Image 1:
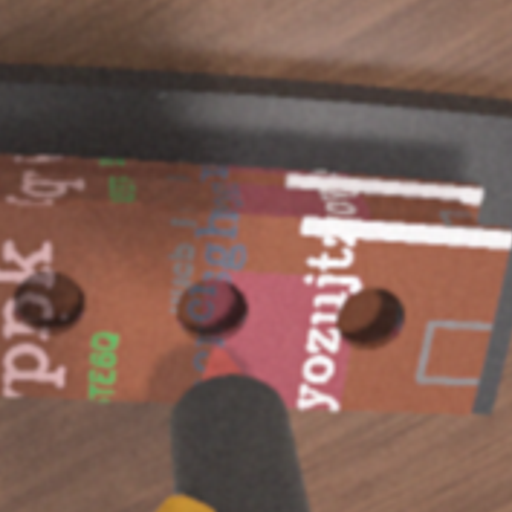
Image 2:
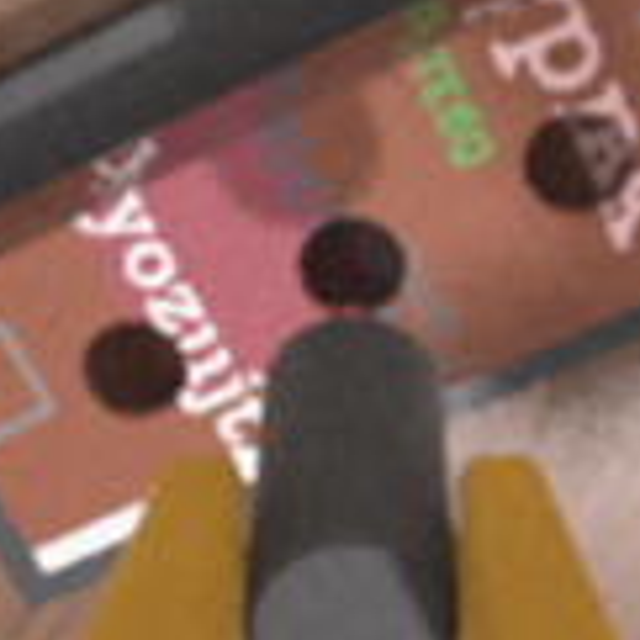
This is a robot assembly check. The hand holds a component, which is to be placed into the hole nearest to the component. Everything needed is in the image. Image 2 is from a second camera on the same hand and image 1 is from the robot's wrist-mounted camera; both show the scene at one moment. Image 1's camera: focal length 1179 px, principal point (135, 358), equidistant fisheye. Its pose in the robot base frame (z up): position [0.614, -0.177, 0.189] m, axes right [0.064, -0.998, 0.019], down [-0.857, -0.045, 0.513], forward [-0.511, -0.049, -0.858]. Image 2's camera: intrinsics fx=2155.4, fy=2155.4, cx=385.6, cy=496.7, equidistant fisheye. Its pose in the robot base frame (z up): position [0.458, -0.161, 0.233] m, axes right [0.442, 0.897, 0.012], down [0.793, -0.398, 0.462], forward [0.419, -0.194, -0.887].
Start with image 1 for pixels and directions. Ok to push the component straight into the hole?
Yes. It's lined up and straight, so guide it straight in.
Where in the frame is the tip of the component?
(218, 354)
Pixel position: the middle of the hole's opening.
(212, 311)
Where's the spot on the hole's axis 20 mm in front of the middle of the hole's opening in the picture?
(222, 380)
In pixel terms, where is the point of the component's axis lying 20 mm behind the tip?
(230, 432)
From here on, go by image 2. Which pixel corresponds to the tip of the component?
(352, 317)
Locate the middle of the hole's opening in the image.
(352, 268)
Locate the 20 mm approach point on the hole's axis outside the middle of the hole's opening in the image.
(351, 347)
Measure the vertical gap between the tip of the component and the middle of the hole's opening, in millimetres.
13 mm
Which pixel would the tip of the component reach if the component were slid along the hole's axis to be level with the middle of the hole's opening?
(352, 267)
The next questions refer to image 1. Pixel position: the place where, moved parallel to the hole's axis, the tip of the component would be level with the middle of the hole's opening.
(211, 311)
